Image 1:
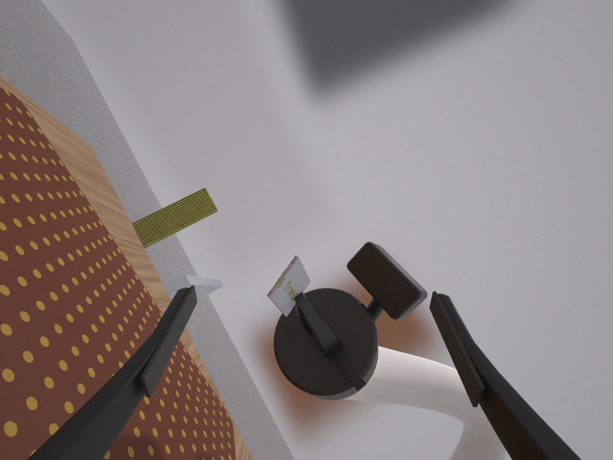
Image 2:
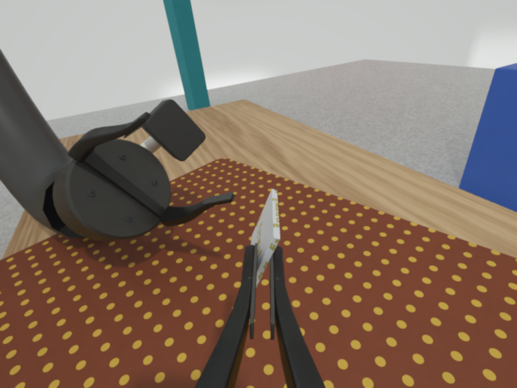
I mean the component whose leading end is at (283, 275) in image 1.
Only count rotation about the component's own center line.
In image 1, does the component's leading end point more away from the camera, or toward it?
toward

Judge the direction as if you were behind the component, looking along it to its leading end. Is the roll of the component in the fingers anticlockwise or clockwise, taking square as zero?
clockwise
